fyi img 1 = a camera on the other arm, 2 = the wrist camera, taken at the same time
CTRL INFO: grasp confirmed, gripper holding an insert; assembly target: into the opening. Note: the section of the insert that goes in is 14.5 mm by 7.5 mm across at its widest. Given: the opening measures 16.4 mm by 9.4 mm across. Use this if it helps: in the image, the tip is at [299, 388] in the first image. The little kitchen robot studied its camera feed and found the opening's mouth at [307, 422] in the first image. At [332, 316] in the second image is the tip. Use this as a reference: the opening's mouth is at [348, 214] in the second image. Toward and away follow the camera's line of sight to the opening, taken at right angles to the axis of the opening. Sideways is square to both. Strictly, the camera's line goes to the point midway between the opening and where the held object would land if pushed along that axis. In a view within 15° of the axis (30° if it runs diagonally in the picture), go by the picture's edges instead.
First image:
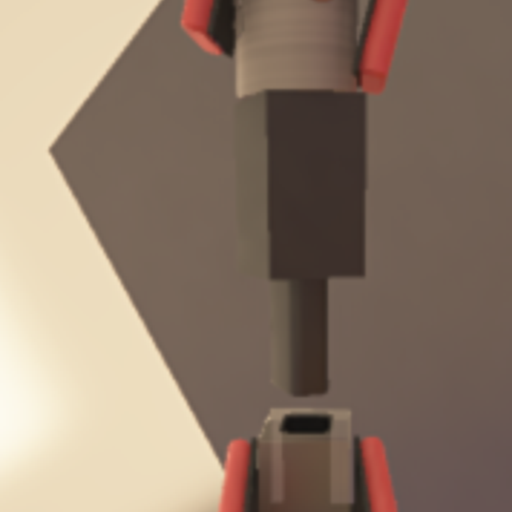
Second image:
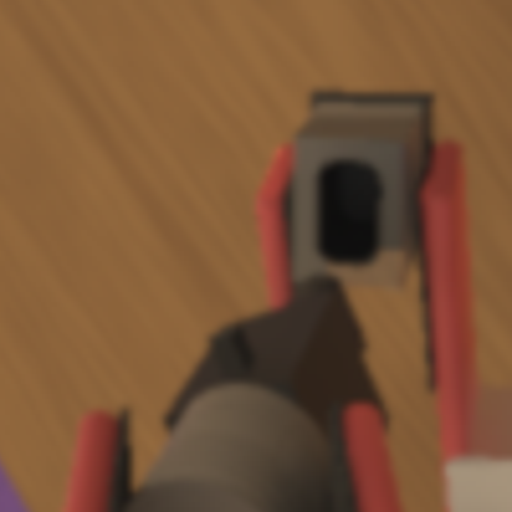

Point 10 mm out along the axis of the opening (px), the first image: [306, 374]
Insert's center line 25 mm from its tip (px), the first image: [298, 252]
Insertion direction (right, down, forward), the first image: [0.01, 0.98, 0.18]
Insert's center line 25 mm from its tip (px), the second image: [300, 383]
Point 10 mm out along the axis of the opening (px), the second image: [337, 234]
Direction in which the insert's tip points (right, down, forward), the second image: [0.29, -0.34, 0.90]
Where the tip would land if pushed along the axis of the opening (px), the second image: [344, 292]
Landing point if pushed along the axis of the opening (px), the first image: [299, 440]

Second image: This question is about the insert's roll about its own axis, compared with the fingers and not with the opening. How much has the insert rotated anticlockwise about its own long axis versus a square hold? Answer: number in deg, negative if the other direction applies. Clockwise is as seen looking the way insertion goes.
22.6

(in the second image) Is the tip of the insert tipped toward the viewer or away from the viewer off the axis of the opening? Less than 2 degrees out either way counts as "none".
none

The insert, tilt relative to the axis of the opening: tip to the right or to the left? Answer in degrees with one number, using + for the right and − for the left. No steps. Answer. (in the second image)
0.0

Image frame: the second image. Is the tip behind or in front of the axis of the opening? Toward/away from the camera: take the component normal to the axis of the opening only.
Behind

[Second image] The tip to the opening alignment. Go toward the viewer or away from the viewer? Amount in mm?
Toward, 12 mm

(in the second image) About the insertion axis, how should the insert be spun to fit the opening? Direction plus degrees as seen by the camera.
CW 22.7°

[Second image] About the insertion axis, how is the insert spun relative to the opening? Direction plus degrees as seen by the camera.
CCW 22.7°
